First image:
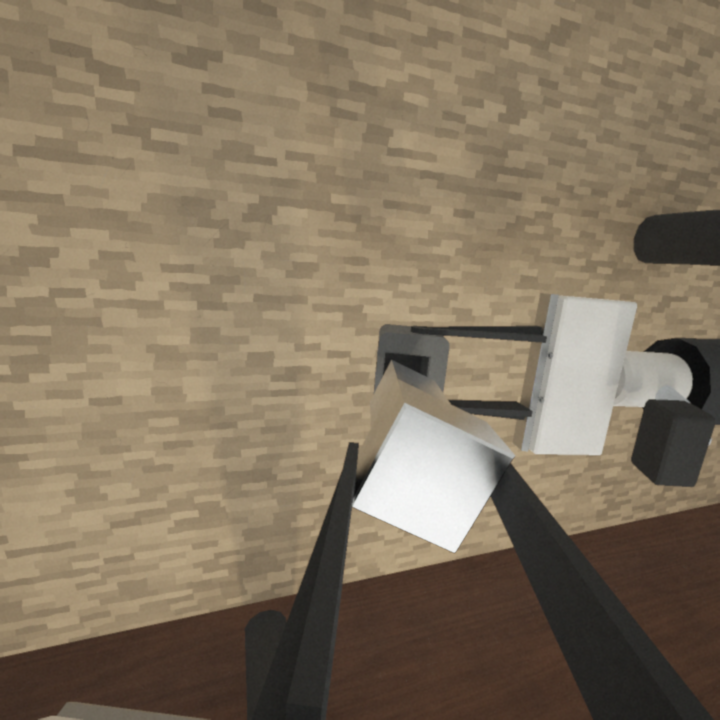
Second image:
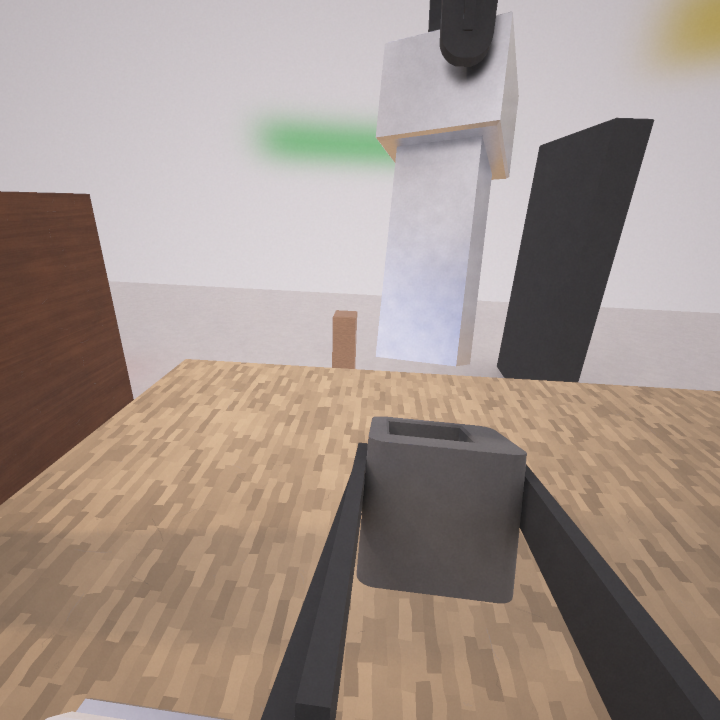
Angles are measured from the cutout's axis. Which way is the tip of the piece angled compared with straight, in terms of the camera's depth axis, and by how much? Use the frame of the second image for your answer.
Away from the camera, 2°
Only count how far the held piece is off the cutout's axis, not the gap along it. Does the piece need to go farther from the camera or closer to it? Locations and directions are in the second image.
Closer to the camera, by 3 mm.
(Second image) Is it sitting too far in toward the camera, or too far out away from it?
Too far out away from it
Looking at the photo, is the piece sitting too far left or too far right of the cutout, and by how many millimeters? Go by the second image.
Too far left, 4 mm
